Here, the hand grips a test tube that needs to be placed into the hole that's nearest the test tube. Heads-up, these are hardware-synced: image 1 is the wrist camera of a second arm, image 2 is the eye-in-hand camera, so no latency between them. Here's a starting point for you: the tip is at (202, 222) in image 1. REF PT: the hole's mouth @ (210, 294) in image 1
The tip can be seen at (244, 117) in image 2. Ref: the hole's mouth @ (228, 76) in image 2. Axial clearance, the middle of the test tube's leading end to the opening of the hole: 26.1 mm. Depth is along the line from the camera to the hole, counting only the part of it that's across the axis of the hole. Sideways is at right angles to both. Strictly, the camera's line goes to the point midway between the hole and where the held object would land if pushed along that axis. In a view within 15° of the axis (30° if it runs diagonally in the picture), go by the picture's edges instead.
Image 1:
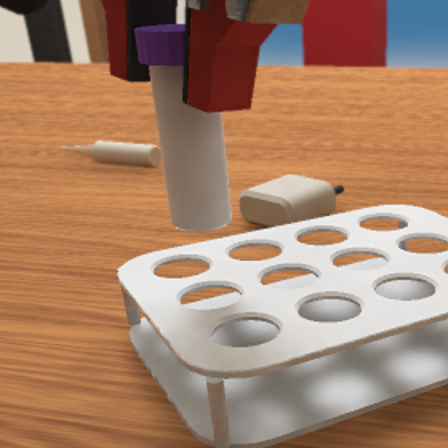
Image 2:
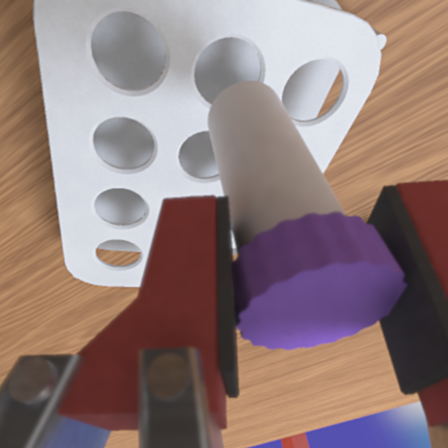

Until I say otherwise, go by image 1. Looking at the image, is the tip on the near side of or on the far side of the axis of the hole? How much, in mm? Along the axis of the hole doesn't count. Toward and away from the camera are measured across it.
0.1 mm to the far side
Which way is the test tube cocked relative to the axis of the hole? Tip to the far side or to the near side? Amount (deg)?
0.2° to the near side
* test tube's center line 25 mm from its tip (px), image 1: (192, 145)
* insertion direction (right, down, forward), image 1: [0.02, 0.86, 0.51]
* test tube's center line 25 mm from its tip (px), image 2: (266, 175)
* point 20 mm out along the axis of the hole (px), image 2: (240, 106)
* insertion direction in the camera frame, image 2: [-0.13, -0.74, 0.66]
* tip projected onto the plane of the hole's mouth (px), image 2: (228, 77)
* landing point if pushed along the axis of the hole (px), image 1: (210, 294)
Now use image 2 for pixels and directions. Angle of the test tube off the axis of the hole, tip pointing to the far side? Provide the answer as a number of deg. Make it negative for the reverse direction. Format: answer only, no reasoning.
-0.3
